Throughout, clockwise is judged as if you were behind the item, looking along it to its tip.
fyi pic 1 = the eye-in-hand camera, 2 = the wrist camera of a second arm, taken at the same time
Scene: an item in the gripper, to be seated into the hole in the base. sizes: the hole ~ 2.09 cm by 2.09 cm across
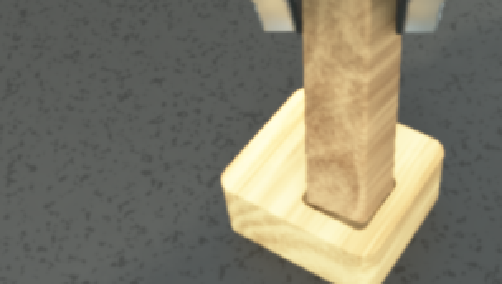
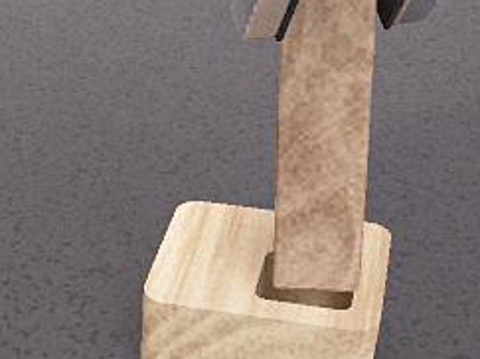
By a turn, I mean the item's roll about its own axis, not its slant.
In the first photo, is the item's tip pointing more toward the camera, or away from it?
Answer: Away
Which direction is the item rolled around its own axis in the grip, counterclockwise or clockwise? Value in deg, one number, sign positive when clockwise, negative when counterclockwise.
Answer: 29
